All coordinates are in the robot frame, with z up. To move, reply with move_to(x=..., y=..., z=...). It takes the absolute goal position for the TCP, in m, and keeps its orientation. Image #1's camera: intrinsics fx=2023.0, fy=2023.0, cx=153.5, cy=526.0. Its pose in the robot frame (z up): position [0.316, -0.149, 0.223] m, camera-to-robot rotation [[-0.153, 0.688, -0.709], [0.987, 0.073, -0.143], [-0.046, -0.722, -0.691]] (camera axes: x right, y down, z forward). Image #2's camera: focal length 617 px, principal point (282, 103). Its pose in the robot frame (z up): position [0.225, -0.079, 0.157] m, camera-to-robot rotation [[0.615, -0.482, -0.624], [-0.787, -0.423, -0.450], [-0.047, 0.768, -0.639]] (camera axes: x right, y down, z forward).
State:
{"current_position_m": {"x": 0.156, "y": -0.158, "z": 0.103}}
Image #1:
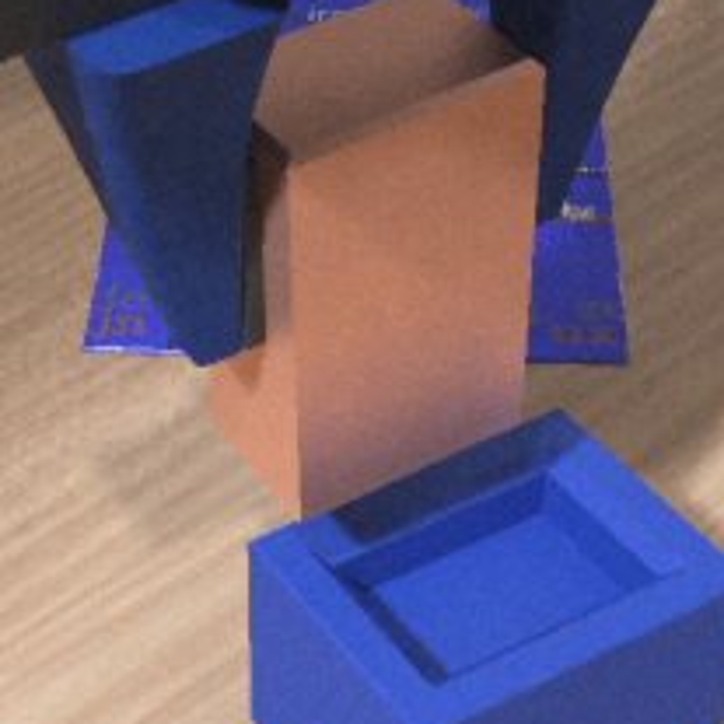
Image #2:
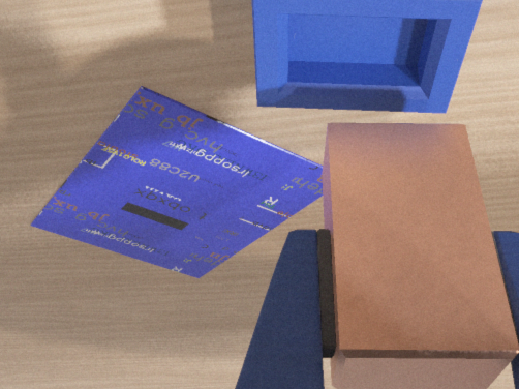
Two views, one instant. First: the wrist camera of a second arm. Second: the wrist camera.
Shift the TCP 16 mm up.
move_to(x=0.156, y=-0.158, z=0.119)
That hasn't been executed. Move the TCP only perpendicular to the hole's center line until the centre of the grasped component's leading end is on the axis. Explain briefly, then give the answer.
Now at {"x": 0.156, "y": -0.158, "z": 0.103}
Move by {"x": 0.007, "y": 0.015, "z": 0.000}
x: 0.156 + 0.007 = 0.163
y: -0.158 + 0.015 = -0.143
z: 0.103 + 0.000 = 0.103
Final answer: move_to(x=0.163, y=-0.143, z=0.103)
